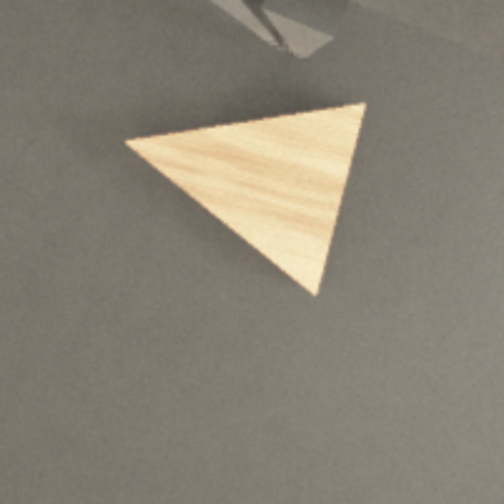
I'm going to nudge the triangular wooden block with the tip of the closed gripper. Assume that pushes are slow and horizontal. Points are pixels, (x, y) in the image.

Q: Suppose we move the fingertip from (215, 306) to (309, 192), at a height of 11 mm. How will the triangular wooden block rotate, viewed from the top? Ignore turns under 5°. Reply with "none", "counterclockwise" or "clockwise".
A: counterclockwise
